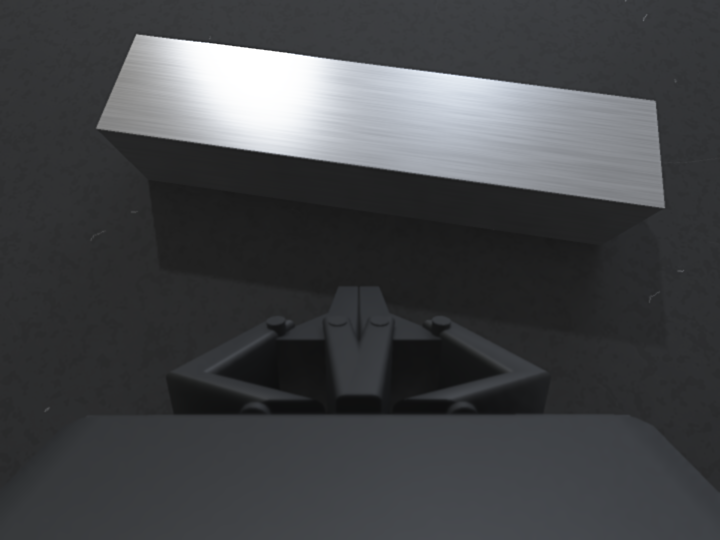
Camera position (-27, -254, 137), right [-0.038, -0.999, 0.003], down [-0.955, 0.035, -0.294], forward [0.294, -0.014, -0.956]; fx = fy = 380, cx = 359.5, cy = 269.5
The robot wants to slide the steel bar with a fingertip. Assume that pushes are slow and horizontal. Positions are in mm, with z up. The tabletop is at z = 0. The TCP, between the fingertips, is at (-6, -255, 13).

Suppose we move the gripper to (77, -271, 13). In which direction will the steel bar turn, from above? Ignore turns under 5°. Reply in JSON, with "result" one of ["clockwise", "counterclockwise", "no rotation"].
{"result": "counterclockwise"}

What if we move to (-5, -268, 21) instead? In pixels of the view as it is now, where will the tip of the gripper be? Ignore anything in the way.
(401, 310)
